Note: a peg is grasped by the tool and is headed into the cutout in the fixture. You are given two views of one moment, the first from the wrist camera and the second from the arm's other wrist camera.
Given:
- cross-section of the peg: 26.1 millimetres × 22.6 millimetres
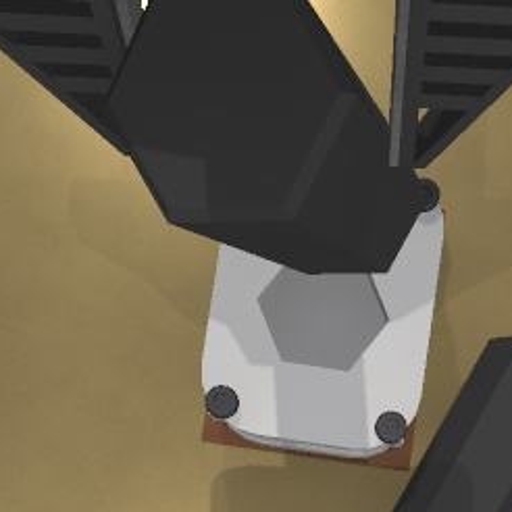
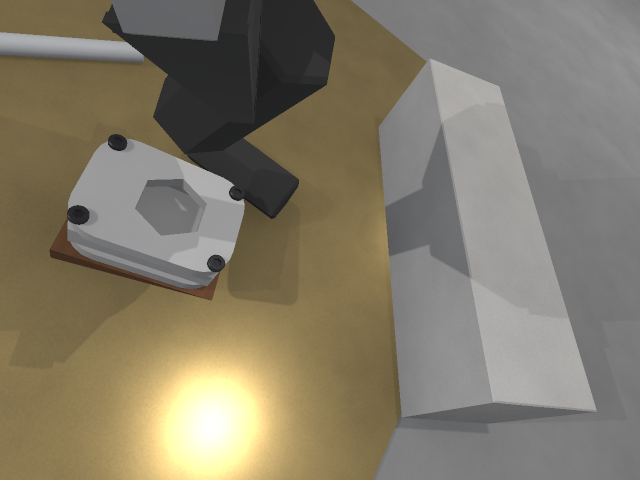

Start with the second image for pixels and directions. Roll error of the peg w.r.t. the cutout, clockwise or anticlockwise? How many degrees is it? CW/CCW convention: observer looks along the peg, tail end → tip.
7° anticlockwise
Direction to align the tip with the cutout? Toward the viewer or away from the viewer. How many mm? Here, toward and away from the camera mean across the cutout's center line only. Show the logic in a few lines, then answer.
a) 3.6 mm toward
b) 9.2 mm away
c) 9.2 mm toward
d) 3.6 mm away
The second image: tip at (193, 117), cutout at (172, 206)
The first image: tip at (348, 200), cutout at (323, 309)
Let g be the gap along the axis, d the offset away from the second image's camera, and s the offset to the right in the second image
s ≈ -5.0 mm
In the second image it looks 27.6 mm out along the axis: 0.52 g + 0.86 d + 0.02 s = 27.6
In the first image it looks 4.5 mm across the axis (right is positive): 0.98 d - 0.19 s = 4.5
Solving: g = 47.3 mm, d = 3.6 mm
Answer: a
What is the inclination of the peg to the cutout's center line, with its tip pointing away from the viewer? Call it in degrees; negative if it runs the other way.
13
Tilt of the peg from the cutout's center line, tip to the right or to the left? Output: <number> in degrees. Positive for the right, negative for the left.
-14
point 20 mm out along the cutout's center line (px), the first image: (322, 281)
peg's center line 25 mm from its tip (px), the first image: (303, 164)
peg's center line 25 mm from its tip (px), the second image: (231, 84)
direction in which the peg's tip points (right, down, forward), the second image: [-0.63, 0.12, 0.76]
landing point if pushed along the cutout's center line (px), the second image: (163, 193)
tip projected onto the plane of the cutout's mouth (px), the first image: (344, 289)
